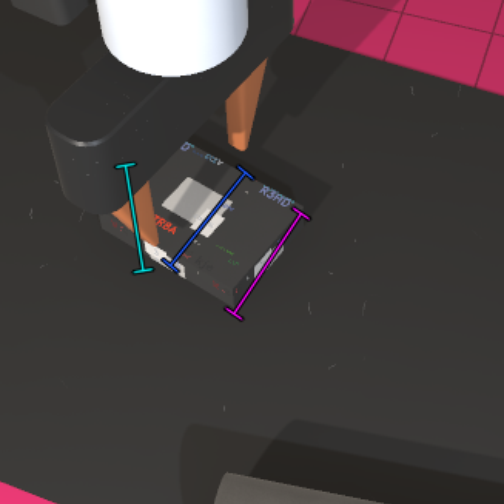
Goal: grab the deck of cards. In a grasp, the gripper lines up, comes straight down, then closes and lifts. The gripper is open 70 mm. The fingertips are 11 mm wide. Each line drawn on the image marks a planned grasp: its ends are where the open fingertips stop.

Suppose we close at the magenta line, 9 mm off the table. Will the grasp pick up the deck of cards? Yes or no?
No
